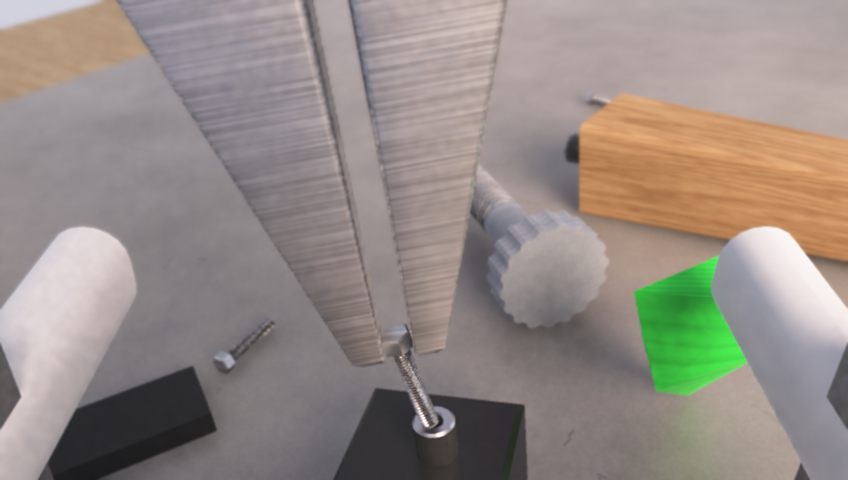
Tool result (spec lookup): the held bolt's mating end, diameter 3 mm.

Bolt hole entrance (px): (433, 419)
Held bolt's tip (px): (430, 422)
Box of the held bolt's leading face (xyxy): [421, 416, 438, 429]
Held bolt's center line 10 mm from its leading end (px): (411, 376)
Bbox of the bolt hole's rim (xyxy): [423, 412, 443, 427]
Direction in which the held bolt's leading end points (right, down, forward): [0.30, 0.84, 0.45]

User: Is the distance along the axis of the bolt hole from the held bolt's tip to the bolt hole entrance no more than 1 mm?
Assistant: Yes
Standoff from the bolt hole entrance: 0.7 mm
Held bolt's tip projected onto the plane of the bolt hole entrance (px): (430, 426)

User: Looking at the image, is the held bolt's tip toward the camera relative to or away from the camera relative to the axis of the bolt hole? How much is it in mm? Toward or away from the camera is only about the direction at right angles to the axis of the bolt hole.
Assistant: 1.3 mm toward

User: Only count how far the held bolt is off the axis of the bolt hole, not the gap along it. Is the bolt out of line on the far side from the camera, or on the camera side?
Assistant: On the camera side, 1.3 mm.

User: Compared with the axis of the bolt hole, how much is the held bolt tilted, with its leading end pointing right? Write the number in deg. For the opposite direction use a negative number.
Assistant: 12

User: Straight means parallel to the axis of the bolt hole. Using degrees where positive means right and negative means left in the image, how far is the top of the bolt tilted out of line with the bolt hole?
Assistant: -12°

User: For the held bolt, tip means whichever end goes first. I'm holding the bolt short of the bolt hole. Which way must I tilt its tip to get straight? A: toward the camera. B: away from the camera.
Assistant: B

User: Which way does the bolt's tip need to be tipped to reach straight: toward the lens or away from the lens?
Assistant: Away from the lens, by 4°.
